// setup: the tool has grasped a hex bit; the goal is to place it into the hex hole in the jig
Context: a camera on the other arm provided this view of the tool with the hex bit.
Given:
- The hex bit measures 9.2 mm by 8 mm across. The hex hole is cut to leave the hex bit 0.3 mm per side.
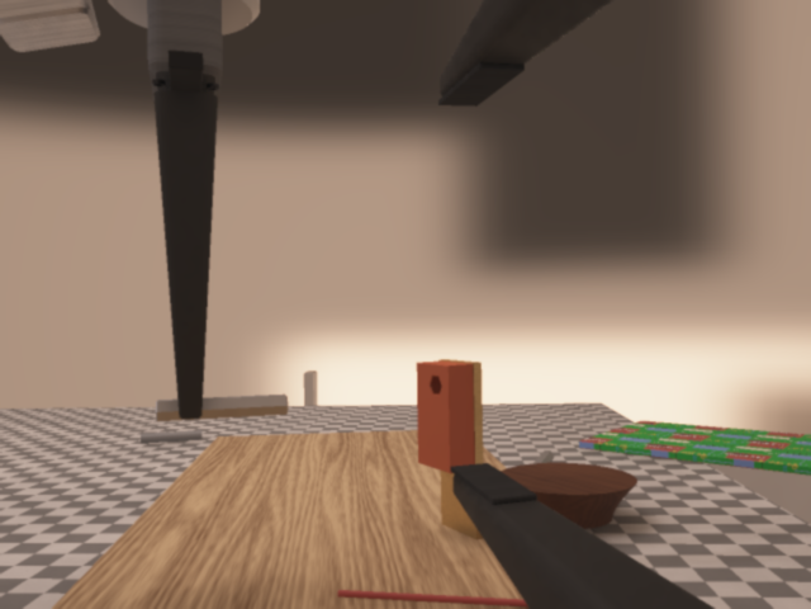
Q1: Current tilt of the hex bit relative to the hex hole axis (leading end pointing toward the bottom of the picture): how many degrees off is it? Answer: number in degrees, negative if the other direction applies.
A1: 2
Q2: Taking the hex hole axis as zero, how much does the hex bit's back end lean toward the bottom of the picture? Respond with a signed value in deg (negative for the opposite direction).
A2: -2
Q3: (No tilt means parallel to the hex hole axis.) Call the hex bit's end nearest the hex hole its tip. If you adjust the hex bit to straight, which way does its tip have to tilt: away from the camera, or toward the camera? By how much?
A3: Away from the camera, 14 degrees
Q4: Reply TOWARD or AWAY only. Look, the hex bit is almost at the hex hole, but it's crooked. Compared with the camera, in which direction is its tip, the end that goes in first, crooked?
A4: TOWARD
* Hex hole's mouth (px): x=435, y=385
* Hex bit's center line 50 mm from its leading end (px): x=160, y=410
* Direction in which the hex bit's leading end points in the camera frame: [0.96, -0.01, 0.28]
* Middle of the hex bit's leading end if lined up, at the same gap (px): x=286, y=397
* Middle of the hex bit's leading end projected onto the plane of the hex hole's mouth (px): x=435, y=391
